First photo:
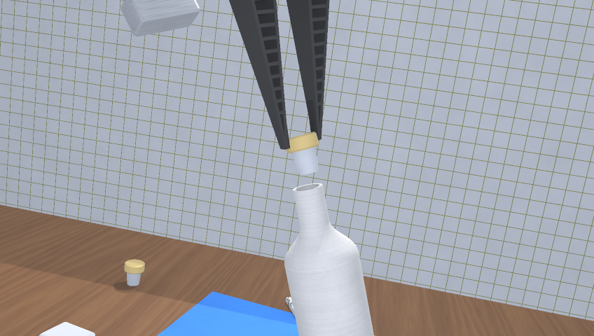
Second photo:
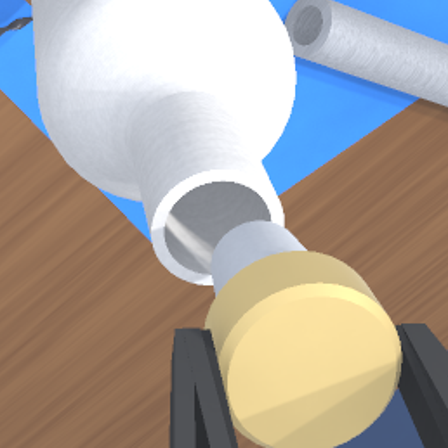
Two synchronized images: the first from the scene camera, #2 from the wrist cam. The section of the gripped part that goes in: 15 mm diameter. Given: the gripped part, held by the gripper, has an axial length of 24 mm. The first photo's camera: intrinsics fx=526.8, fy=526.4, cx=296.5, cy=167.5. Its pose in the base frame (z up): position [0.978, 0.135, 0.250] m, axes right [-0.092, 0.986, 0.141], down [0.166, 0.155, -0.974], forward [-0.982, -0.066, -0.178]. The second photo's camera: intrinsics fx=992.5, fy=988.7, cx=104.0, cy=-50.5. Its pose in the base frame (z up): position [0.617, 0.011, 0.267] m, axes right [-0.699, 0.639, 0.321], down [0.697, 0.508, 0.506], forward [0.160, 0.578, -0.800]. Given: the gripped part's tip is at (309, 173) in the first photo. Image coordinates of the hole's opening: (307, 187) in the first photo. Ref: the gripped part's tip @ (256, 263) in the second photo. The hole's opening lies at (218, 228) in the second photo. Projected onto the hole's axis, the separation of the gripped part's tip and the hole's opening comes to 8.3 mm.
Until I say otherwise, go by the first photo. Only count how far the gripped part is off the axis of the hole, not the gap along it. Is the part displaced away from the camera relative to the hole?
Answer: Yes
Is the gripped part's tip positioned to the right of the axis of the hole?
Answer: Yes
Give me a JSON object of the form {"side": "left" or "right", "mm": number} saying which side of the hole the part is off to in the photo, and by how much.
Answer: {"side": "right", "mm": 2.8}
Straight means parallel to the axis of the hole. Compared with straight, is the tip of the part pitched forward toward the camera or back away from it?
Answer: The tip is pitched forward toward the camera.
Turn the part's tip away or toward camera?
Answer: away
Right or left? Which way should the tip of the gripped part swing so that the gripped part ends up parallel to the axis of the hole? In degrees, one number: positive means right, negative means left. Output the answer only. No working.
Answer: -4
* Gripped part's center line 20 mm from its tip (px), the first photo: (301, 142)
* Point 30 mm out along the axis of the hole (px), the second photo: (271, 383)
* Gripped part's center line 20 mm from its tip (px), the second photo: (301, 352)
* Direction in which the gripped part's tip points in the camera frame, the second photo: [-0.10, -0.20, 0.97]
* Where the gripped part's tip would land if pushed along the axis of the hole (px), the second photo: (242, 227)
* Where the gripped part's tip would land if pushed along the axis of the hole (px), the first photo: (311, 185)
